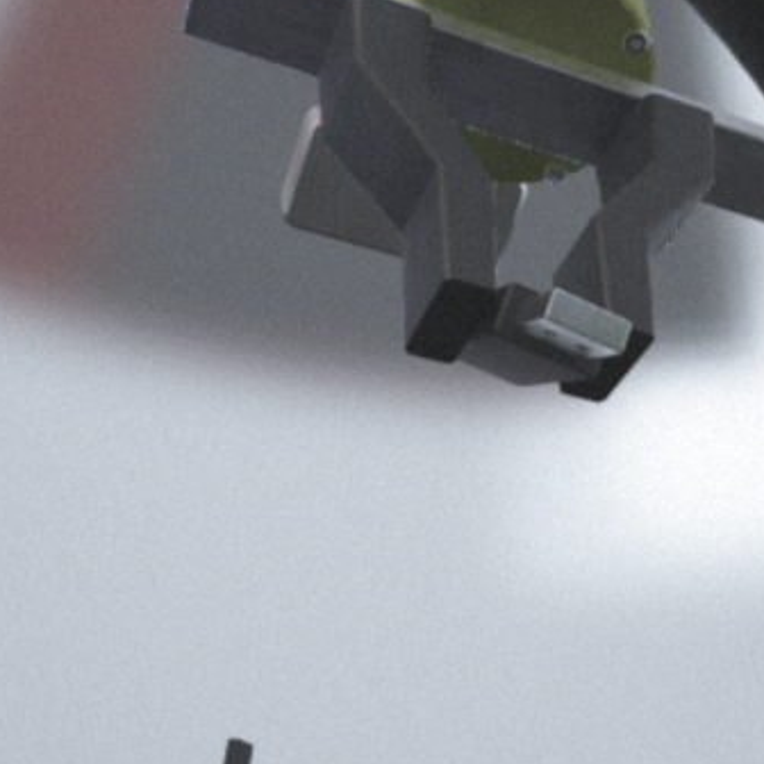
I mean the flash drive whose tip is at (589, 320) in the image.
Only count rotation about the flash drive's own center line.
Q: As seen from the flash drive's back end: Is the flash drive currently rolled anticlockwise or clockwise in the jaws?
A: Anticlockwise
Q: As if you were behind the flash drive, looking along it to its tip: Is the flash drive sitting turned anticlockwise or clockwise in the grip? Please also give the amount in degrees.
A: Anticlockwise, 9°
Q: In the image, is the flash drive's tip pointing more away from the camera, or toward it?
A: Toward
